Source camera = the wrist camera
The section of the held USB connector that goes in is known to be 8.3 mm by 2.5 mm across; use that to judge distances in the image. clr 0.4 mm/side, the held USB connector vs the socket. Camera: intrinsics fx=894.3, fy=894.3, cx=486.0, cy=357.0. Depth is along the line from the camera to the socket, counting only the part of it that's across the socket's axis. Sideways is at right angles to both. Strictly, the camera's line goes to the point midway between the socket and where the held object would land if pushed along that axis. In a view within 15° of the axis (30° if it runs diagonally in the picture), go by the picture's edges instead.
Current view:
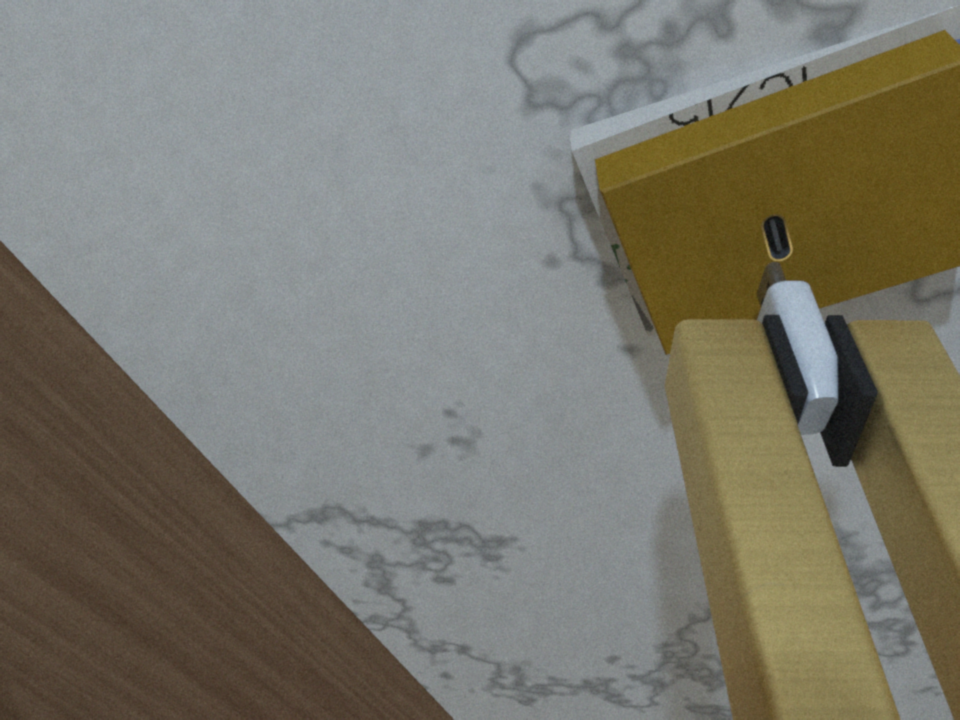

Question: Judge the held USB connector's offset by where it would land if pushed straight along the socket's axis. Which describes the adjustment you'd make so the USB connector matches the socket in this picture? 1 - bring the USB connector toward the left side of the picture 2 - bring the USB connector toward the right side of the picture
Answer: 2

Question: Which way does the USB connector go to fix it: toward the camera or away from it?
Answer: Toward the camera, 1.9 mm.

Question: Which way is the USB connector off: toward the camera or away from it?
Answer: Away from the camera, 1.9 mm.

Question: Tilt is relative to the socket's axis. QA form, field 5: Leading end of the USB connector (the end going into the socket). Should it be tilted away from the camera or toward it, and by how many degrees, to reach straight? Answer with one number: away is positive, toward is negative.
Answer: 9°

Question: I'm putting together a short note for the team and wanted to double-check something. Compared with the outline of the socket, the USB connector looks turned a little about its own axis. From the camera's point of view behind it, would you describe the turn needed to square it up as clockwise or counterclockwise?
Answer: Counterclockwise

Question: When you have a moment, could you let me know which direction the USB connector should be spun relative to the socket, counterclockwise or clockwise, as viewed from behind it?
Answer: Counterclockwise

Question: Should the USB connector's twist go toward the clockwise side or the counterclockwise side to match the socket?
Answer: counterclockwise
